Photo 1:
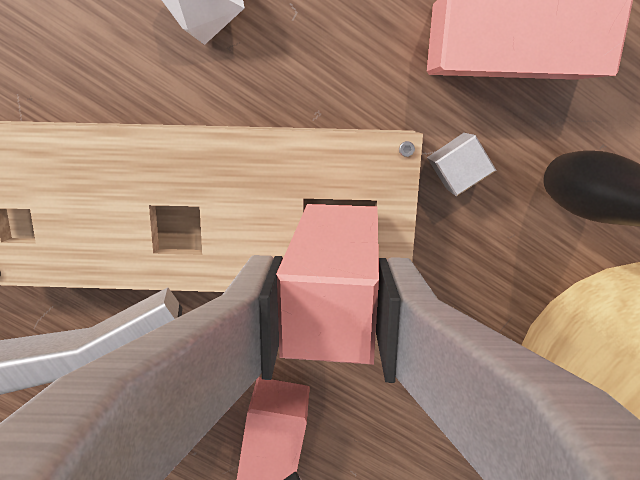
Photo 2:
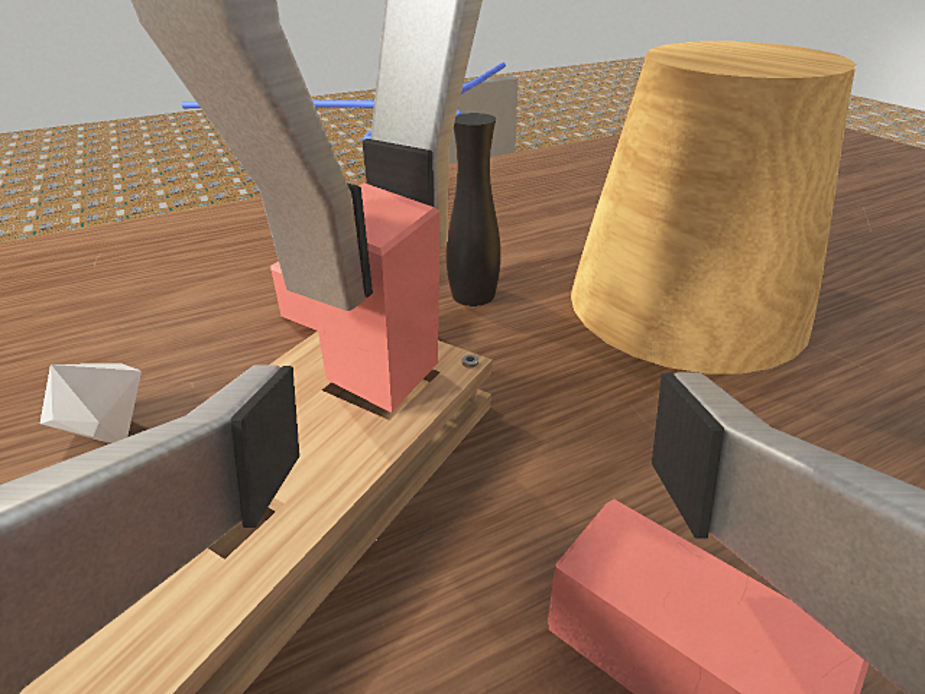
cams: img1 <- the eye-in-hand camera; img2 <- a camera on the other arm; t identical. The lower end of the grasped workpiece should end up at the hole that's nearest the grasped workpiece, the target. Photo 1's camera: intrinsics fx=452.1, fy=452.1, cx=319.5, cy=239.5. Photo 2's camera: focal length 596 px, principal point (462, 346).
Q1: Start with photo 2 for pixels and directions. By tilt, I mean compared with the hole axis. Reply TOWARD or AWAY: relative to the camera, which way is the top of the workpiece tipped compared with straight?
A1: TOWARD
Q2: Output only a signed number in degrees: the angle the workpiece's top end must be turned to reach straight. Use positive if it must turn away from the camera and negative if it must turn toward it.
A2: 8
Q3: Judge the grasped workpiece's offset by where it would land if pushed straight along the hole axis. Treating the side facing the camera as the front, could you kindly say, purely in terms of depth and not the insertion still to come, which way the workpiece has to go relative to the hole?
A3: Toward the front
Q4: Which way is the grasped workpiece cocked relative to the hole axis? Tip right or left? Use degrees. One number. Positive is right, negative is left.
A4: -1
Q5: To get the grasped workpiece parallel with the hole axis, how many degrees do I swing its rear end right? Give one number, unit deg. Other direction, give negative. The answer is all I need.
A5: -1
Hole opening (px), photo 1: (338, 234)
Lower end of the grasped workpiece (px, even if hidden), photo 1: (341, 236)
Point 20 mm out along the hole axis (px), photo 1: (339, 251)
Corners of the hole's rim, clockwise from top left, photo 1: (303, 198), (377, 200), (373, 269), (302, 267)
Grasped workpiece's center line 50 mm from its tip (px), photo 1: (329, 304)
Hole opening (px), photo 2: (382, 381)
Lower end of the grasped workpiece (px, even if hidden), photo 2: (383, 373)
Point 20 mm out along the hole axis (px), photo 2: (376, 330)
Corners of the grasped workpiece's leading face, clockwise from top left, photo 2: (331, 381), (376, 340), (432, 366), (391, 411)
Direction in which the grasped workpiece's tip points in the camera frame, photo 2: [-0.04, 0.73, 0.68]
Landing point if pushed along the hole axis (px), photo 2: (383, 379)
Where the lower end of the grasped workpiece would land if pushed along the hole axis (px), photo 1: (341, 235)
